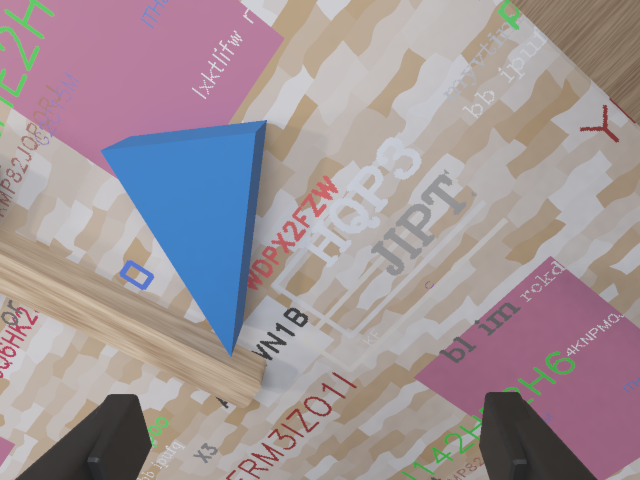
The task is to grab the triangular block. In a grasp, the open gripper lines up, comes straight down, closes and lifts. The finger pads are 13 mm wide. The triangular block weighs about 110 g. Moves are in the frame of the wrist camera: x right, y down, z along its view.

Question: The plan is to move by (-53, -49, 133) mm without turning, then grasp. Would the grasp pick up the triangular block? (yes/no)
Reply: yes

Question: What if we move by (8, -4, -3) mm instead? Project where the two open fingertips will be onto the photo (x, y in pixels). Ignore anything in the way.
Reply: (176, 407) and (524, 406)

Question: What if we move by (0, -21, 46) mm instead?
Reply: (201, 296) and (428, 291)

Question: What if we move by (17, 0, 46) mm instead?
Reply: (254, 363) and (483, 360)

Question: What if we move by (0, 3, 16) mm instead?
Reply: (169, 407) and (455, 406)
